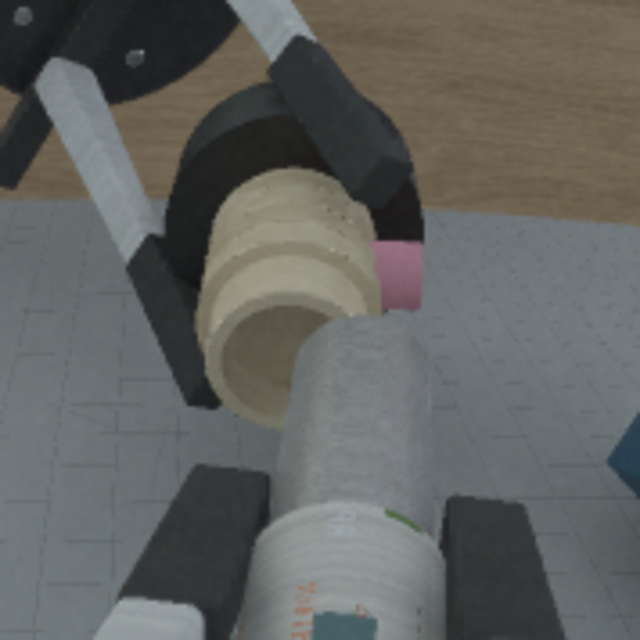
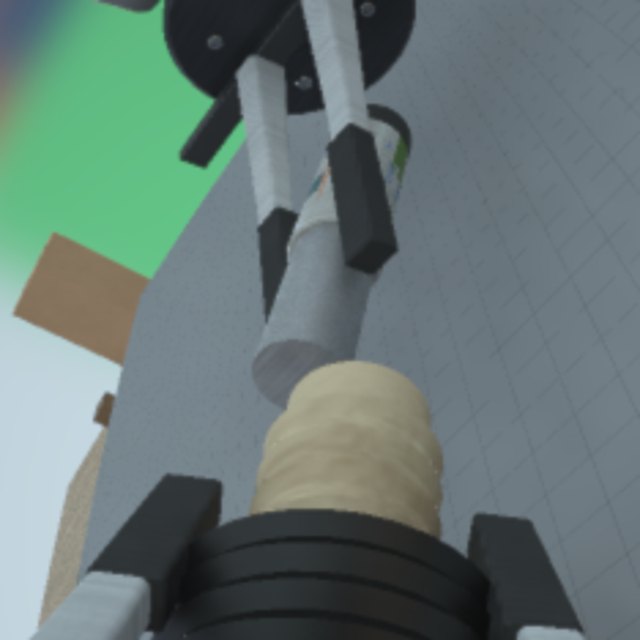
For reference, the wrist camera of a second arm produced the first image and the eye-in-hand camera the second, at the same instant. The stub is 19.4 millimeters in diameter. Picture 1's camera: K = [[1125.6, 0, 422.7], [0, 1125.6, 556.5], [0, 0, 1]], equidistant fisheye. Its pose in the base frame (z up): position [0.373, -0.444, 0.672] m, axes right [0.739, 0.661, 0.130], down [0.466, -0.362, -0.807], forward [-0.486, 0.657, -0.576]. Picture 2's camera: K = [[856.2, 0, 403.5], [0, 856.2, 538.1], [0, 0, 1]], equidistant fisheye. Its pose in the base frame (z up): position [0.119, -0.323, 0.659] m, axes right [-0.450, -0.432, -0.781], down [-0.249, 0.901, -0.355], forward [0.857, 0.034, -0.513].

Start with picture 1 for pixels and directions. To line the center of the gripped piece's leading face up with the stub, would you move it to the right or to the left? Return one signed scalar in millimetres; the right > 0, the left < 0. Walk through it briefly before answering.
Leading end at (288, 363), stub at (363, 374)
Gap along the axis ≈ 13.8 mm
Pushed straight on, it lands at (278, 414)
Its miss has a component of 78.3 px to the left
Scale that way ≈ 6.97 px/mm
Offset = 78.3 / 6.97 = 11.2 mm
=> 11.2
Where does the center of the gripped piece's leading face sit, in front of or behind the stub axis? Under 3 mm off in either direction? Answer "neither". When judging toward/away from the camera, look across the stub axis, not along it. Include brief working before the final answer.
Picture 1: leading end at (288, 363), stub at (363, 374)
Picture 2: leading end at (358, 417), stub at (299, 377)
Let g be the gap along the axis, d the offset away from picture 1's camera, and s the offset to the right in picture 1
s ≈ -11.2 mm
In picture 1 it looks 0.8 mm out along the axis: 0.54 g - 0.84 d - 0.05 s = 0.8
In picture 2 it looks 4.0 mm out along the axis: 0.69 g + 0.25 d + 0.68 s = 4.0
Solving: g = 13.7 mm, d = 8.5 mm
=> Behind
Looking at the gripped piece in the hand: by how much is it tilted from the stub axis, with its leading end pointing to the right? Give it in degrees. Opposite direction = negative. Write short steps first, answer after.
Leading end at (288, 363)
50 mm back along its center line: (294, 226)
If it were straight, that would be at (314, 225)
The difference has a component of 20.6 px to the left
At about 5.19 px/mm, that's 20.6 / 5.19 = 4.0 mm
Its back end leans asin(4.0 / 50) = 5° that way, so its leading end points to the right
=> 5
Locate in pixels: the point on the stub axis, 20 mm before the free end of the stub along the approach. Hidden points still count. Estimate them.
(369, 305)
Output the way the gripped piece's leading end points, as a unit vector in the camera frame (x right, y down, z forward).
[0.08, 0.67, -0.74]
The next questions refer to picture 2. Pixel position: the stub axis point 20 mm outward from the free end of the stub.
(279, 451)
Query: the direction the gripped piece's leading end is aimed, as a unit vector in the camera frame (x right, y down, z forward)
[0.05, -0.75, 0.66]
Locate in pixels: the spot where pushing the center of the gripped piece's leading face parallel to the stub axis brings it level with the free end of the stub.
(368, 367)
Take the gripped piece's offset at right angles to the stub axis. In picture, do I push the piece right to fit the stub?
No
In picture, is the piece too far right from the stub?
Yes
